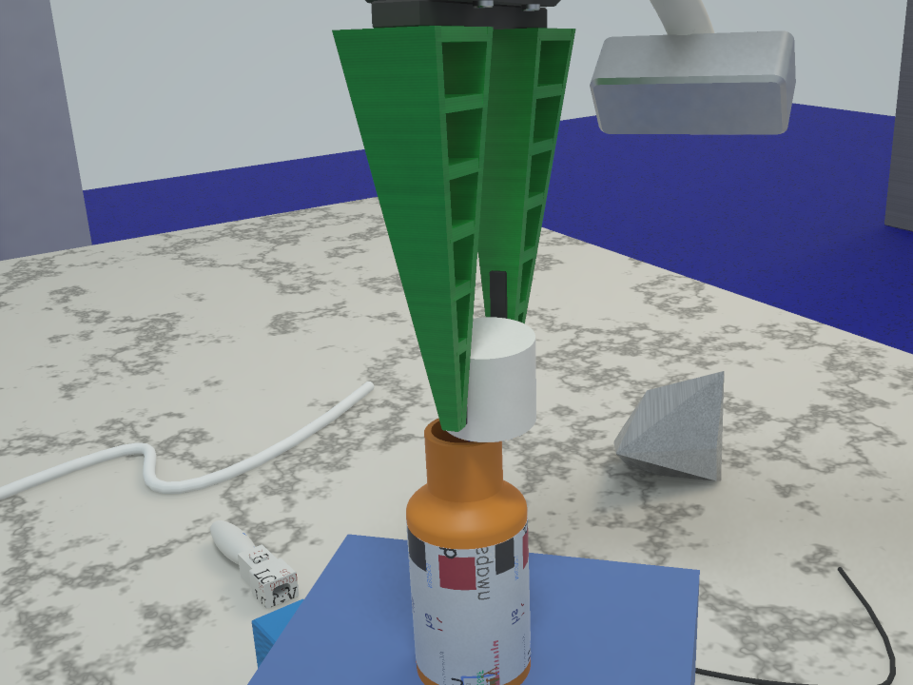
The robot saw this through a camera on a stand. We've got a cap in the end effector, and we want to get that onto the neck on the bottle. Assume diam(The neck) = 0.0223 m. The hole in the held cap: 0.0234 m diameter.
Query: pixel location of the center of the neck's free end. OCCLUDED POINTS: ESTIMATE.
[462, 428]

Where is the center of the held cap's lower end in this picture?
[488, 418]

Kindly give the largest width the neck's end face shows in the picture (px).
74 px

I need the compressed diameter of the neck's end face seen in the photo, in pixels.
32 px

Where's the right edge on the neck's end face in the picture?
[499, 427]

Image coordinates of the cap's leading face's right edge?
[536, 416]

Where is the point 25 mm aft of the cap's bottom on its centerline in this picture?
[485, 339]

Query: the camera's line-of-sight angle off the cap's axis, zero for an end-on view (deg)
61°

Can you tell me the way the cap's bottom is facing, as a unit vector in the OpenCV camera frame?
[0.05, 0.90, 0.43]

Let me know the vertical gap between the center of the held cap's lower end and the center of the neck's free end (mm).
3.1 mm

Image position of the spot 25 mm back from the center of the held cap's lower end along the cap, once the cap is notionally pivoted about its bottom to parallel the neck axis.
[485, 336]

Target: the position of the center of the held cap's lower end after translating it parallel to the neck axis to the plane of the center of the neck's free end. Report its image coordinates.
[488, 428]

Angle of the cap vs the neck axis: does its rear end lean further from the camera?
no
